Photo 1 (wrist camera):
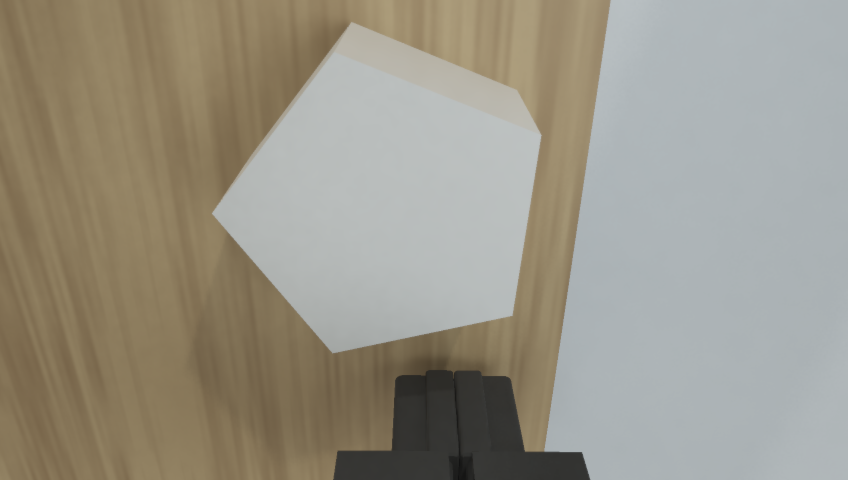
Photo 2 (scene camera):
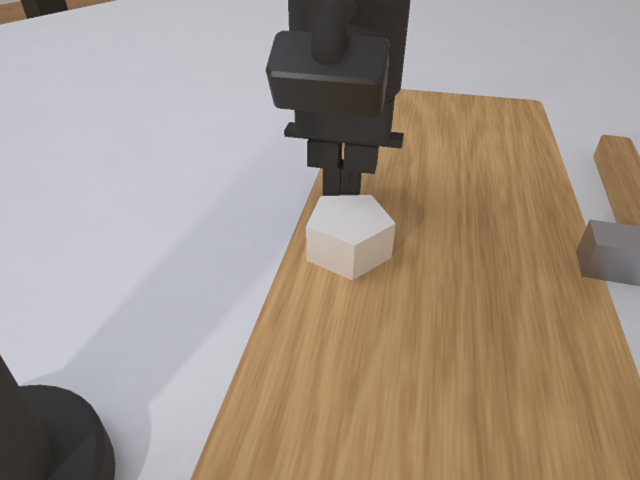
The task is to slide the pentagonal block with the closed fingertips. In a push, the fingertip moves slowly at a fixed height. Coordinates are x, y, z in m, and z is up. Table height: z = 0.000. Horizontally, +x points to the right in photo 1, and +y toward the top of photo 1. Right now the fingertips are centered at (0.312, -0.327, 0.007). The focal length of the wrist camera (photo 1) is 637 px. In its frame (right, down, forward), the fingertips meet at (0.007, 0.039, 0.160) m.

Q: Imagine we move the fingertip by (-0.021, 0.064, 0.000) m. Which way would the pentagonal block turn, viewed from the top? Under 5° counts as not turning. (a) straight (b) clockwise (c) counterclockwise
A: b
